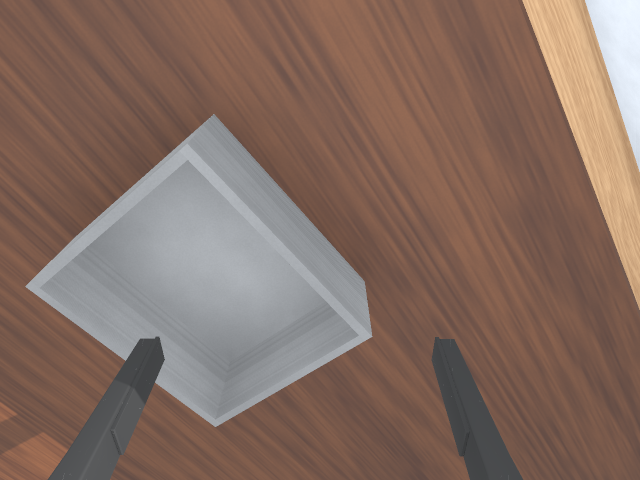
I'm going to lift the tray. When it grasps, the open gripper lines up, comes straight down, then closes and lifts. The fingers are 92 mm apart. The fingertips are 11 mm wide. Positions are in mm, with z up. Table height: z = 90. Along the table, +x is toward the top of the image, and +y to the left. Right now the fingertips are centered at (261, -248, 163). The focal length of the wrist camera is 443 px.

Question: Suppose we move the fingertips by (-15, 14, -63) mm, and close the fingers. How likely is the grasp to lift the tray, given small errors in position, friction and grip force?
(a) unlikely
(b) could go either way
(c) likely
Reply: c

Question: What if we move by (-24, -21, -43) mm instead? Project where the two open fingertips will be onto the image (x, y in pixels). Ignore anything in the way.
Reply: (247, 322) and (452, 322)

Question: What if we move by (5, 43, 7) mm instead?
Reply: (19, 351) and (304, 352)

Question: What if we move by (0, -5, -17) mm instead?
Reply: (190, 316) and (437, 316)

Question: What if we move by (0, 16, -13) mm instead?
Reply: (130, 323) and (381, 323)

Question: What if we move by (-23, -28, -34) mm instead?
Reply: (261, 333) and (474, 333)

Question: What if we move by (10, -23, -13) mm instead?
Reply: (233, 301) and (493, 302)

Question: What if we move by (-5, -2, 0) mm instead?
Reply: (170, 358) and (436, 358)

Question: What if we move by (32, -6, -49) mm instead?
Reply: (201, 202) and (431, 202)
